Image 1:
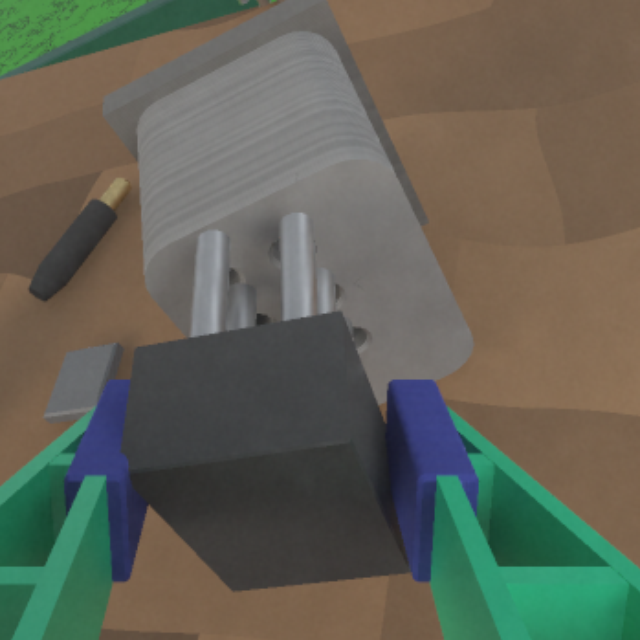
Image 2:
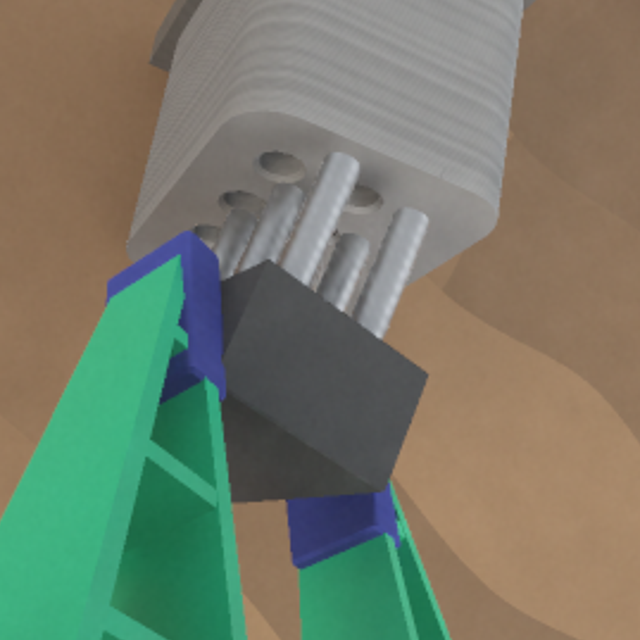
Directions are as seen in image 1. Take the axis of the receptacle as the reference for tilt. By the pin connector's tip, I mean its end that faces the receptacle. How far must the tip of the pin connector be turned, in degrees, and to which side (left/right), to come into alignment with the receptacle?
10 degrees, left

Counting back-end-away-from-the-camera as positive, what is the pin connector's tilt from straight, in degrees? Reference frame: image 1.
6 degrees

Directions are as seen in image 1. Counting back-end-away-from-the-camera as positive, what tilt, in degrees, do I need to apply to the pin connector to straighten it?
-6 degrees

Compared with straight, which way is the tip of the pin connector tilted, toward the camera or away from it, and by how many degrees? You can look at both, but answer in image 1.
Toward the camera, 6°

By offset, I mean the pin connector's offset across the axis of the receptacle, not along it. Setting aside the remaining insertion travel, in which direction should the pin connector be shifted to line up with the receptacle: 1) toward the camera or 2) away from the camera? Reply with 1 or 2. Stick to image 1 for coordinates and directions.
2

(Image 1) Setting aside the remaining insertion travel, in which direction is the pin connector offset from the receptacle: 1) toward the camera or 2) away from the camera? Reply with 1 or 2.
1

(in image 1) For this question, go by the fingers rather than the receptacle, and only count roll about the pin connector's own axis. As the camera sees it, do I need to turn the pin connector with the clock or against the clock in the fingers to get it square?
with

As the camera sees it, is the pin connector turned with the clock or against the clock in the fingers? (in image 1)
against

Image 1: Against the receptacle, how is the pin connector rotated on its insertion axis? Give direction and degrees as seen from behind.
Clockwise 8°

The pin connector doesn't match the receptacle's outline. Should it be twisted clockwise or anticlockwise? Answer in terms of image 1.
anticlockwise

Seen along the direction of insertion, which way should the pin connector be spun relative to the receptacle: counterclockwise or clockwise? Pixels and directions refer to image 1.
It should be spun counterclockwise.
